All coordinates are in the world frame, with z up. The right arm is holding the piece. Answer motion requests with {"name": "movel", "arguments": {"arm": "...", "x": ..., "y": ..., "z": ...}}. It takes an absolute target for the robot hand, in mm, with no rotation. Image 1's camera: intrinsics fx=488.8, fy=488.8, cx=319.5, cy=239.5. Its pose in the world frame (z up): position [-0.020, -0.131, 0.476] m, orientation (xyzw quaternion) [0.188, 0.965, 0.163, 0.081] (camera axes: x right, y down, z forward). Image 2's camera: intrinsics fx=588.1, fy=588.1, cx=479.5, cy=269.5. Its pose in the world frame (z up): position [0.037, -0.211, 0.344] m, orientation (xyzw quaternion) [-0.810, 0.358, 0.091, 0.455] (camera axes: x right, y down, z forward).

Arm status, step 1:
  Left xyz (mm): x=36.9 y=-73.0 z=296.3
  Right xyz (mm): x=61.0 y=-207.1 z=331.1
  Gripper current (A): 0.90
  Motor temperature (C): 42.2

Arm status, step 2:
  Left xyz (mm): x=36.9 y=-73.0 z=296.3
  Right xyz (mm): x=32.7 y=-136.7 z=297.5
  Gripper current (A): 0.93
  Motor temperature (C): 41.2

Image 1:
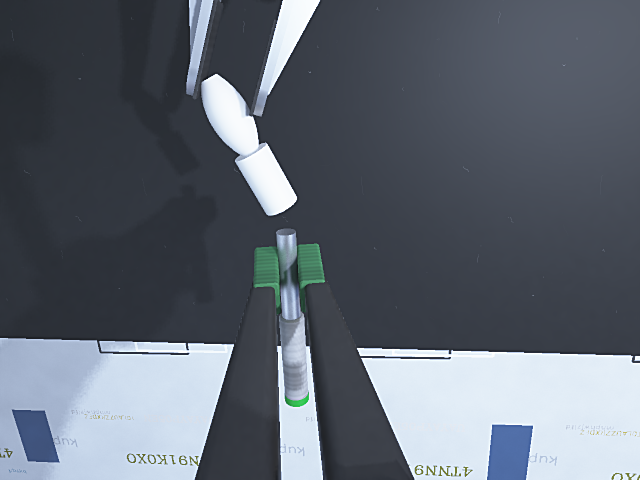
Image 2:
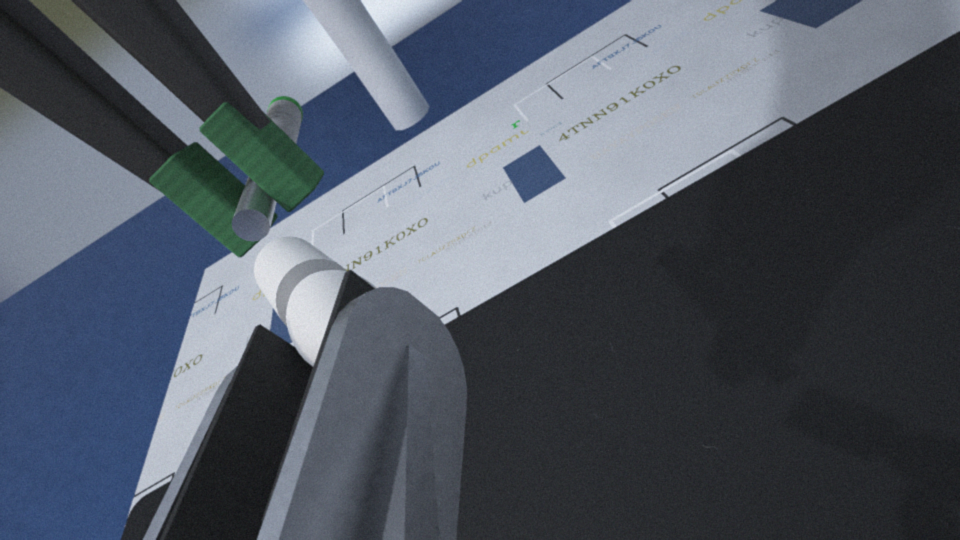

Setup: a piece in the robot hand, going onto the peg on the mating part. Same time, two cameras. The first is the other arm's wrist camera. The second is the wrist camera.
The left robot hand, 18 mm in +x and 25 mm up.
{"name": "movel", "arguments": {"arm": "left", "x": 54.9, "y": -73.0, "z": 321.3}}
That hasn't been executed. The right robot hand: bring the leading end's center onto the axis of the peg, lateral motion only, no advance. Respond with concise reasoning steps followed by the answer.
Now at x=32.7 y=-136.7 z=297.5
Move by x=-2.3 y=1.3 z=9.6
x: 32.7 - 2.3 = 30.4
y: -136.7 + 1.3 = -135.4
z: 297.5 + 9.6 = 307.1
Answer: {"name": "movel", "arguments": {"arm": "right", "x": 30.4, "y": -135.4, "z": 307.1}}
